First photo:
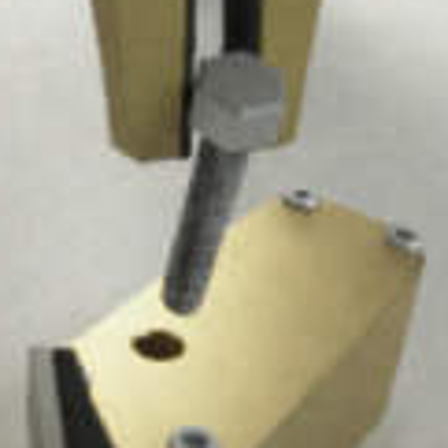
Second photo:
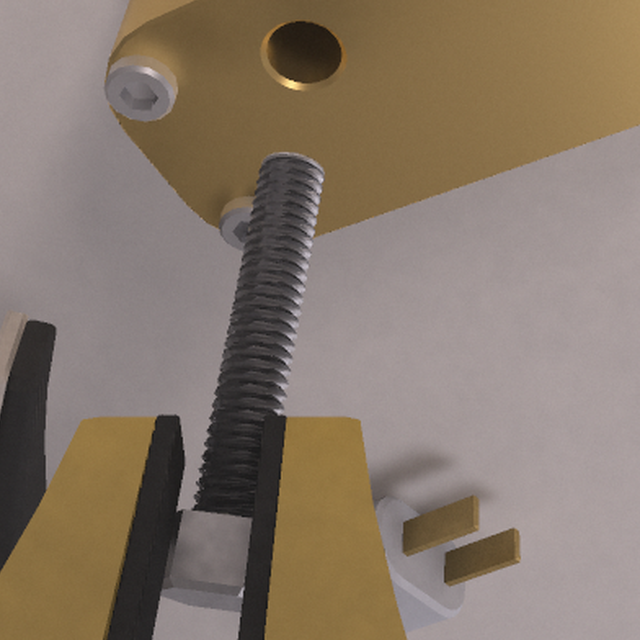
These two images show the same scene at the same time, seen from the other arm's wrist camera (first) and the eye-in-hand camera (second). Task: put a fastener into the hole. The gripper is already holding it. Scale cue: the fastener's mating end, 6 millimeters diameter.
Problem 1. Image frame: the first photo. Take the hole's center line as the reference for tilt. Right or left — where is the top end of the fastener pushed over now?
It is pushed over to the right.
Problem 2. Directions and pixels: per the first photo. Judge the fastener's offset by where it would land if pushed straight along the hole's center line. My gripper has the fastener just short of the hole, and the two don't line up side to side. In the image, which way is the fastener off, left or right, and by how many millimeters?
Right, 2 mm
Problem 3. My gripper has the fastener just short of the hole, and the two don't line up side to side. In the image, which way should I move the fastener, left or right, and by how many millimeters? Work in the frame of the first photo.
Left, 2 mm
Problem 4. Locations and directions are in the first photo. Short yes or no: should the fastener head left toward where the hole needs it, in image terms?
Yes
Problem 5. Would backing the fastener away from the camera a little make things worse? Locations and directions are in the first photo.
No
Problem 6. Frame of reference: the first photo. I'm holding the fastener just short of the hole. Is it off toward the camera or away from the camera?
It's off toward the camera.
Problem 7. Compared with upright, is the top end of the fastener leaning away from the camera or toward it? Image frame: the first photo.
toward
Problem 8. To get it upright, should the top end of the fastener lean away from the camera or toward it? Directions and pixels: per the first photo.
away
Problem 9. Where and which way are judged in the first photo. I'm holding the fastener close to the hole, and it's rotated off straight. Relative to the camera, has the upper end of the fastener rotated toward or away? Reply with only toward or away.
toward
